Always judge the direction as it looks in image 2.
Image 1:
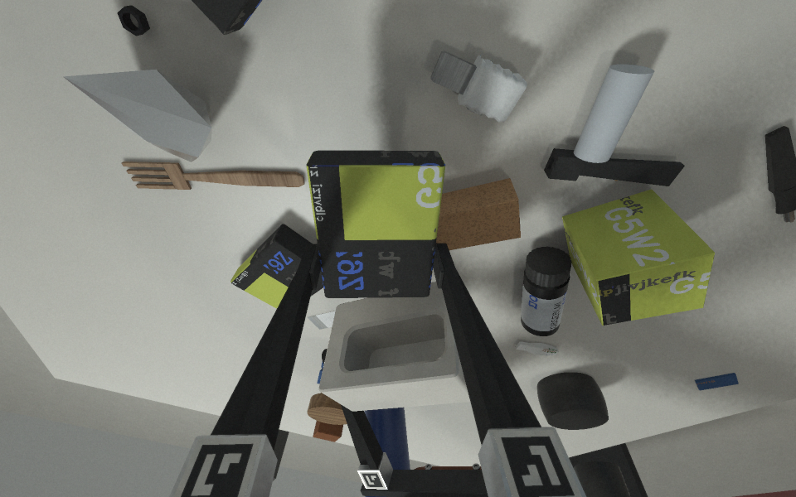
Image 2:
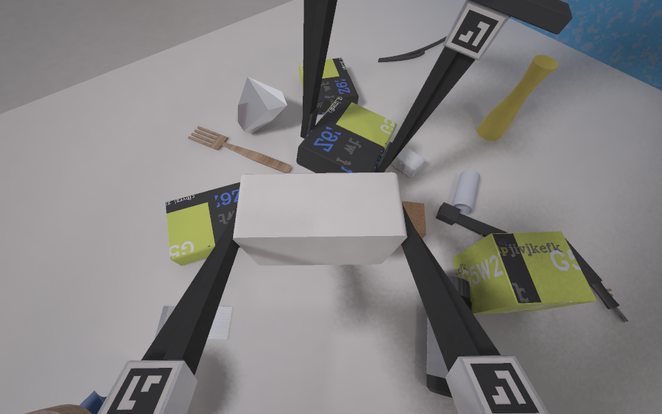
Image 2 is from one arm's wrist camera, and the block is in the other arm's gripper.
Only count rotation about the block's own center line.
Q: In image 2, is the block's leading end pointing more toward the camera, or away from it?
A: toward
